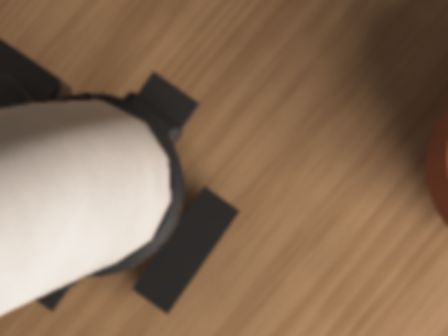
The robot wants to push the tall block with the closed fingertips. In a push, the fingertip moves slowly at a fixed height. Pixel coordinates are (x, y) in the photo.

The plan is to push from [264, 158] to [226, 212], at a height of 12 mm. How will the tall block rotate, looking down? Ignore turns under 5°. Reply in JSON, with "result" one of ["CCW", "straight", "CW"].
{"result": "straight"}
